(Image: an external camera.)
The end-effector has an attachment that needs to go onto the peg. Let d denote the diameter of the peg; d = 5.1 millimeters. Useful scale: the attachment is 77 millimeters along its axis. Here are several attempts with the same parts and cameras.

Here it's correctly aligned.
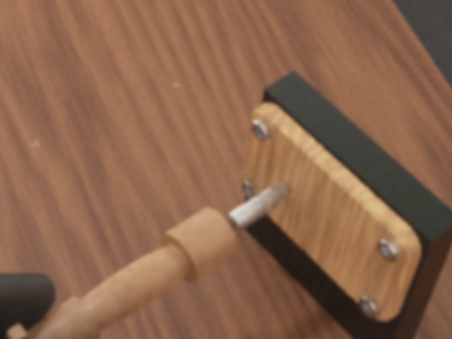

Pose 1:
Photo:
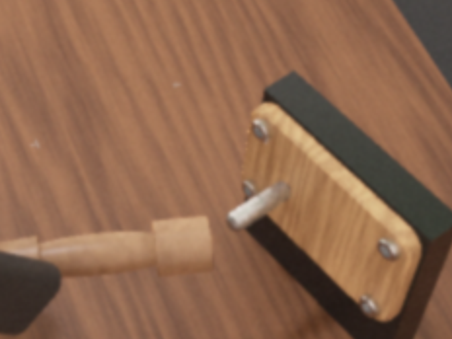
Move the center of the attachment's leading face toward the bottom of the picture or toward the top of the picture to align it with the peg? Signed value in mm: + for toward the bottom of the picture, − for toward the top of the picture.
-1.1
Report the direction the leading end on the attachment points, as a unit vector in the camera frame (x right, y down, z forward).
[0.99, -0.10, -0.05]

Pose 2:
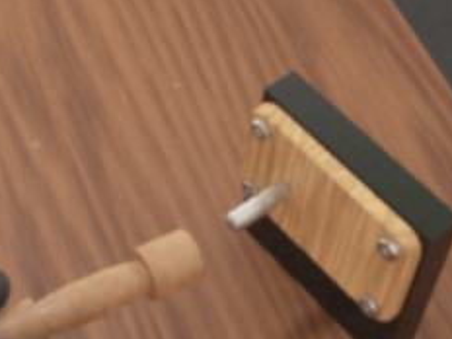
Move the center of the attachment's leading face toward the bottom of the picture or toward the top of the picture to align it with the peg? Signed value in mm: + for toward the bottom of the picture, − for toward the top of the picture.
-1.0
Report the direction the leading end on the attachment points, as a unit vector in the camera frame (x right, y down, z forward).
[0.90, -0.36, 0.25]

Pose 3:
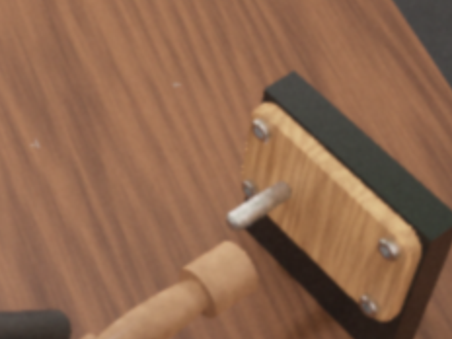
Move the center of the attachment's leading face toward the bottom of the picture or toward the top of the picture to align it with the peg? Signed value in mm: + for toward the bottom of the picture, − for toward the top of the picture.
-9.5
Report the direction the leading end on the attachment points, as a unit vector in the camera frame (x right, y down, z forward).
[0.82, -0.47, 0.33]

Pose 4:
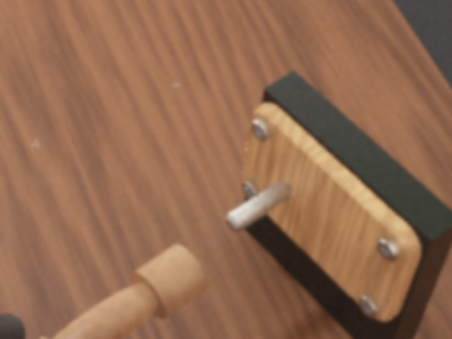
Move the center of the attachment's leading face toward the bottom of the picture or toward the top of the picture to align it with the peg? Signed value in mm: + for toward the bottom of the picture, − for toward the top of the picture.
-3.4
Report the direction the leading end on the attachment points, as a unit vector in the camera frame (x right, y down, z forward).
[0.81, -0.50, 0.31]
